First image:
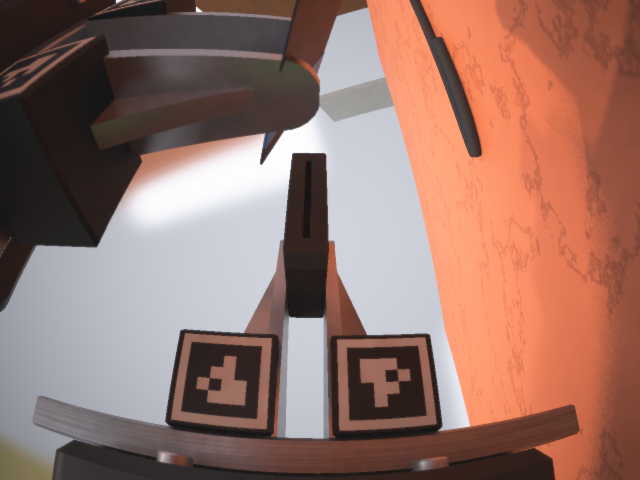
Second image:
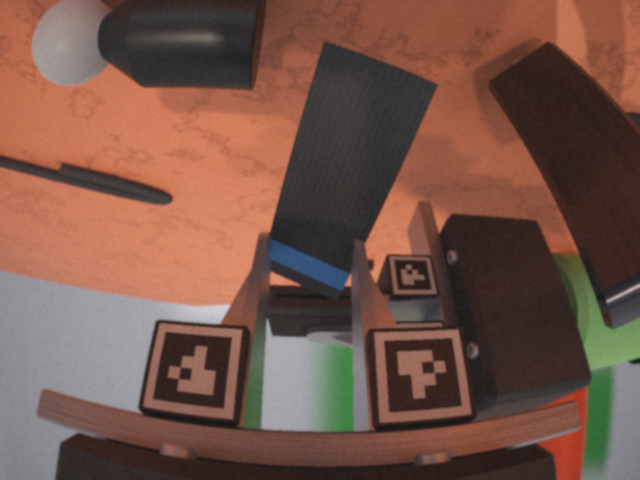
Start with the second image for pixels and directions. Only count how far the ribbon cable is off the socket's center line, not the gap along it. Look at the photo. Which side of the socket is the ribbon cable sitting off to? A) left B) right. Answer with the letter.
A
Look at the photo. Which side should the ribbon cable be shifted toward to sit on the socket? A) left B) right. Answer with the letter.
B
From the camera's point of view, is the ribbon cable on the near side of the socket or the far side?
The near side.
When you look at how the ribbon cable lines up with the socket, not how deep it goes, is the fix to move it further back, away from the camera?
Yes
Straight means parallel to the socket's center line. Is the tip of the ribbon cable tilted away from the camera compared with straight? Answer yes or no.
no
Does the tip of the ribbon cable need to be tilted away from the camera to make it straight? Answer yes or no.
yes
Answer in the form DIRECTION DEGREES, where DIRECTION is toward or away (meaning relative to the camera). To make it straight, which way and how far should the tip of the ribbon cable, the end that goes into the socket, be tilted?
away 13
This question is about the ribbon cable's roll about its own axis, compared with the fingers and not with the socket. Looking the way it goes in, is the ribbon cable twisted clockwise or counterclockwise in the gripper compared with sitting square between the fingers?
It's twisted clockwise in the gripper.
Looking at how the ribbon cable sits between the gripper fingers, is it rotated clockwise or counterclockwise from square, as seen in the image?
Clockwise
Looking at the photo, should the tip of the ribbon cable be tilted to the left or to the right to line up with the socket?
To the right.
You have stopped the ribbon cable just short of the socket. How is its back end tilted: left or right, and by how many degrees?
Right, 16°
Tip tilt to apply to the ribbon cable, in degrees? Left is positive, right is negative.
-16°
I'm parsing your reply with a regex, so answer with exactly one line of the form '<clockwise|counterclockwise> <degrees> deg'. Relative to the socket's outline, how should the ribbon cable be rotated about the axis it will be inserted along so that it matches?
counterclockwise 19 deg
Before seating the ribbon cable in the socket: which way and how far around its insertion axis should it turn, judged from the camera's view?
counterclockwise 19°
